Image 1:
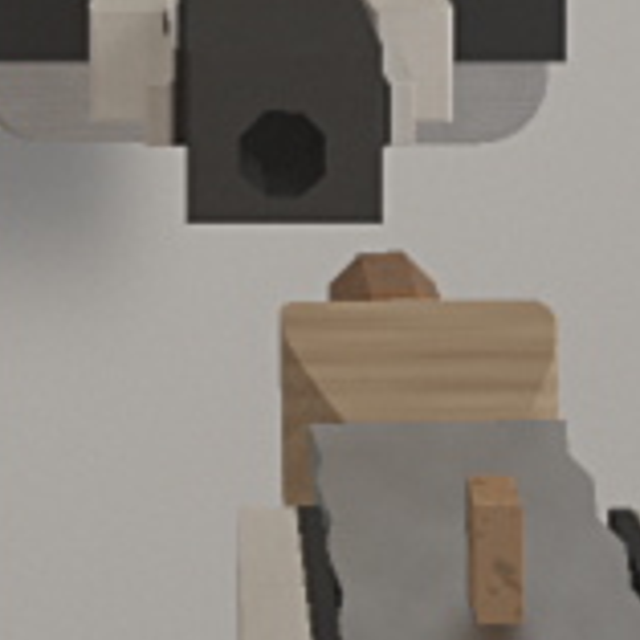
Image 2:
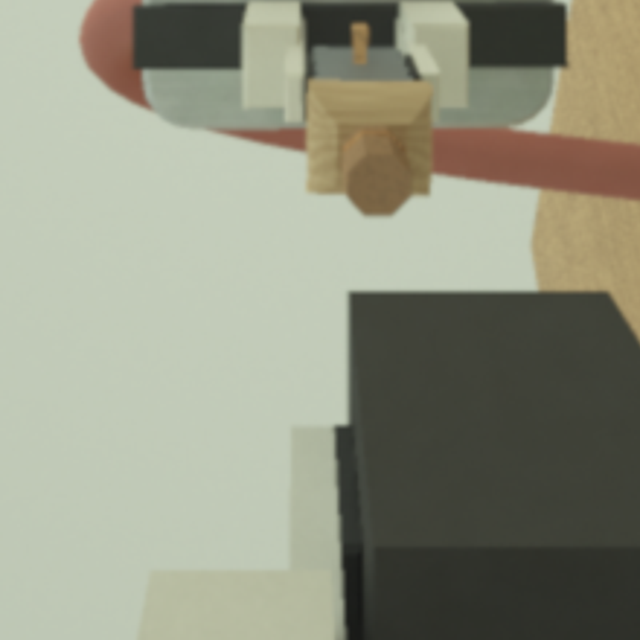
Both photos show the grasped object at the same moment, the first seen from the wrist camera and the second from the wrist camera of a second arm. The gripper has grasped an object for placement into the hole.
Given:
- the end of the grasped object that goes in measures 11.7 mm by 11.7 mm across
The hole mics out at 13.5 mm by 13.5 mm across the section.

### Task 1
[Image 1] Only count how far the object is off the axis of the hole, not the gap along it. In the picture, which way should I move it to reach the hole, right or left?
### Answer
left
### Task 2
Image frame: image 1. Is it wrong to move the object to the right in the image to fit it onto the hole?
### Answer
Yes
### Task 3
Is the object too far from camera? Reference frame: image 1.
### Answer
No
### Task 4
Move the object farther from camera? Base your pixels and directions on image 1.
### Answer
Yes
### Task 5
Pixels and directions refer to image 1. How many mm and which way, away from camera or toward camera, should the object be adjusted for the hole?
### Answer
3.8 mm away from the camera.
